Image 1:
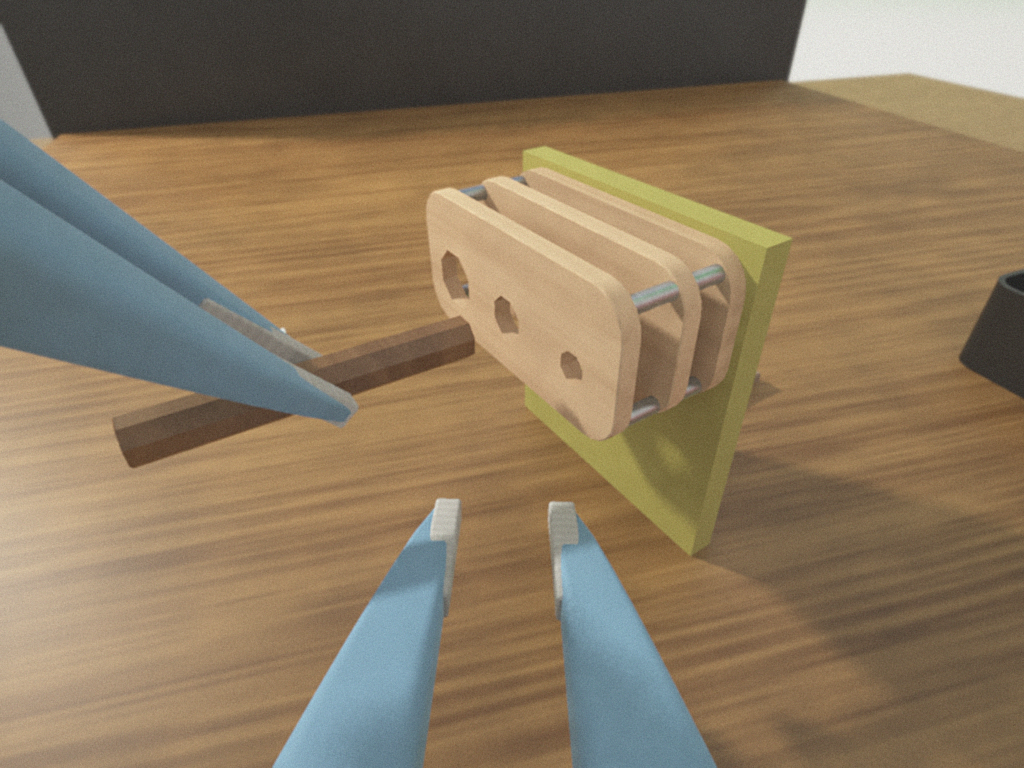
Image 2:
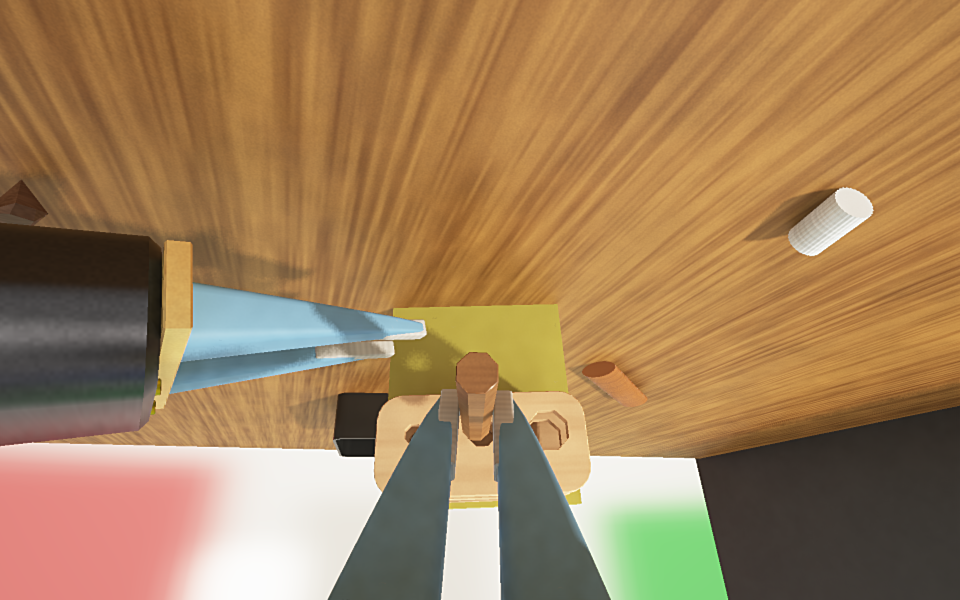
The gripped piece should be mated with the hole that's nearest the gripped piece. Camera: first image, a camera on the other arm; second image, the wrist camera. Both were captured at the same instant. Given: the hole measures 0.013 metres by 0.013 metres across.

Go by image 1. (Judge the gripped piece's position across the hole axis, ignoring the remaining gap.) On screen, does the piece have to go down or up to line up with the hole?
Up
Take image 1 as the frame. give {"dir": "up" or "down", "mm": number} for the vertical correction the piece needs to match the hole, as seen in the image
{"dir": "up", "mm": 0.9}
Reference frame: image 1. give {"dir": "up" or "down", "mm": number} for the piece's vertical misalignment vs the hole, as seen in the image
{"dir": "down", "mm": 0.9}
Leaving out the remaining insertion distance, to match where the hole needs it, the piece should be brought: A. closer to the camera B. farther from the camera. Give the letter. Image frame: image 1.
B
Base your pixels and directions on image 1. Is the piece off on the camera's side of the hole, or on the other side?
the camera's side
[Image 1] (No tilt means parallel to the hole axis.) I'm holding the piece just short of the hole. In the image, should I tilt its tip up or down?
Up
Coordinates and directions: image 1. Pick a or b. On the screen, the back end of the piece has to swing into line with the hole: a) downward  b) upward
a
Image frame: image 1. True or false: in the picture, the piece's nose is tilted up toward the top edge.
False
